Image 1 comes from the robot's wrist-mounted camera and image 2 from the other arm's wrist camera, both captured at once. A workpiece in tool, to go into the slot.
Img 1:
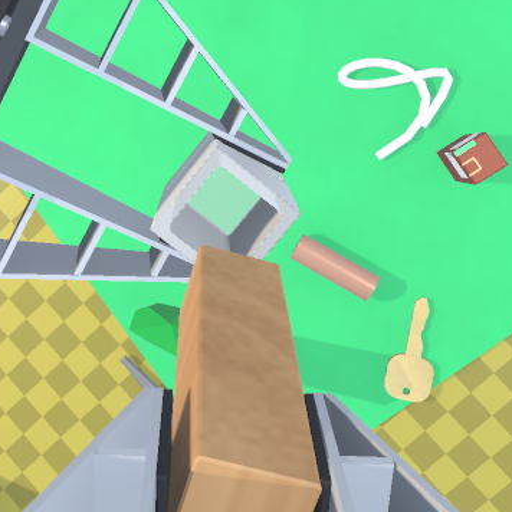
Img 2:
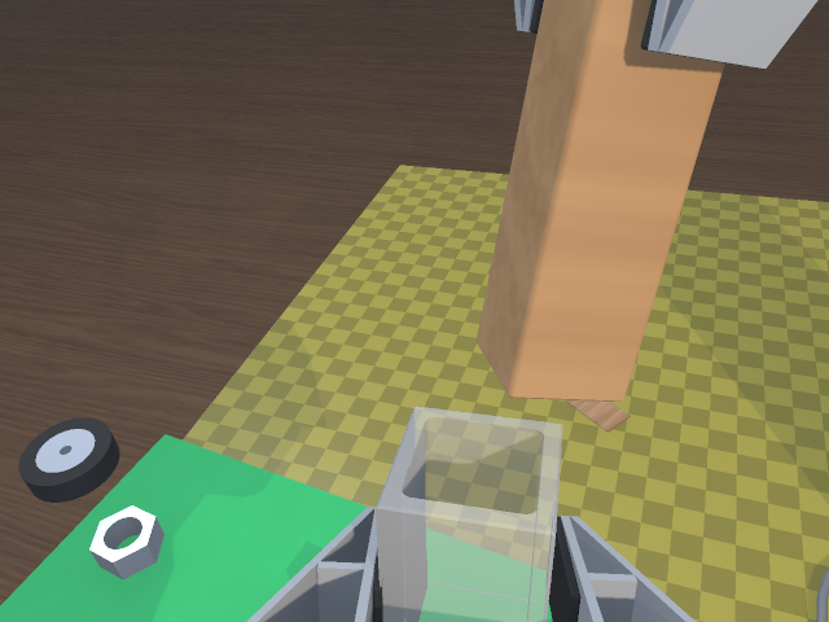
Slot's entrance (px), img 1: (225, 222)
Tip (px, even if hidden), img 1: (228, 289)
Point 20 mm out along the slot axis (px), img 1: (226, 243)
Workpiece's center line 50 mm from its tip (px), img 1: (236, 436)
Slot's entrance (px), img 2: (476, 461)
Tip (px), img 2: (545, 370)
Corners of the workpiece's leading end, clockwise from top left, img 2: (477, 342), (576, 348), (622, 402), (509, 398)
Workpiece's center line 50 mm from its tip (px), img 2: (630, 26)
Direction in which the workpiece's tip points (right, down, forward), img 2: [-0.15, 0.91, 0.38]
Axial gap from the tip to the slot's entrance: 12.7 mm
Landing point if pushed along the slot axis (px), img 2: (540, 436)
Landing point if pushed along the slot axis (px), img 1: (227, 272)
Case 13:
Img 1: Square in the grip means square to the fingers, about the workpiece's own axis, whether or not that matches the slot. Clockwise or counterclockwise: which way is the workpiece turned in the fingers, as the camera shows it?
clockwise
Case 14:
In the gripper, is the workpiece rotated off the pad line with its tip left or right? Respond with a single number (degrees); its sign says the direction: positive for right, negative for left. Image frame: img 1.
0
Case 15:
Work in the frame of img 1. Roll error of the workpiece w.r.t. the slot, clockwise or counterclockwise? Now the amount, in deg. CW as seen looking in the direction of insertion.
Counterclockwise, 23°
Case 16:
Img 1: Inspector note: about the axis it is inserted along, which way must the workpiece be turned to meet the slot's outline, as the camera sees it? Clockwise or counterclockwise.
clockwise
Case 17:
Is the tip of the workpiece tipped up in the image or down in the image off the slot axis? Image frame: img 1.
Up
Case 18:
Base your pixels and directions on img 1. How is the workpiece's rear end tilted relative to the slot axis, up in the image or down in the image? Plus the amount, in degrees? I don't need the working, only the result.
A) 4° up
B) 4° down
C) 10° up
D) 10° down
D
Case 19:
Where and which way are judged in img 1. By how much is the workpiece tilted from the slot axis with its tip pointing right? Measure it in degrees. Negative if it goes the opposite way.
-1
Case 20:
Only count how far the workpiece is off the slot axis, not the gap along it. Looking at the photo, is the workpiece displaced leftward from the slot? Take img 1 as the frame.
No
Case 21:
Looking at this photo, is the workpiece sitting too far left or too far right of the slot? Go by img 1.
It's sitting too far right.
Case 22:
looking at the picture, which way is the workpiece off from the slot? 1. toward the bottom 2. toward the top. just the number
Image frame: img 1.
1
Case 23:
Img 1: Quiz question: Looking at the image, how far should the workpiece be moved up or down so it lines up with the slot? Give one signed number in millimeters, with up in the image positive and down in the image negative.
+12.4 mm
